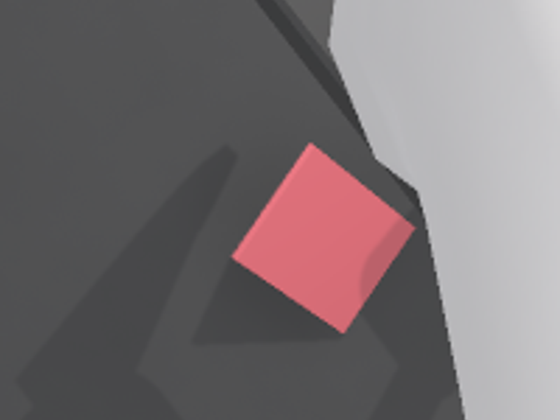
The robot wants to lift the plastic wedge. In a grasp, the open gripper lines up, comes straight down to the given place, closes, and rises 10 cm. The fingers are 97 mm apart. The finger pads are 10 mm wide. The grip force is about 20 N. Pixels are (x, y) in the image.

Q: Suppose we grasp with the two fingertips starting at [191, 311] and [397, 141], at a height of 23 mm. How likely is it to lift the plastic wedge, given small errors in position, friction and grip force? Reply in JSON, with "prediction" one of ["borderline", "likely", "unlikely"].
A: {"prediction": "likely"}
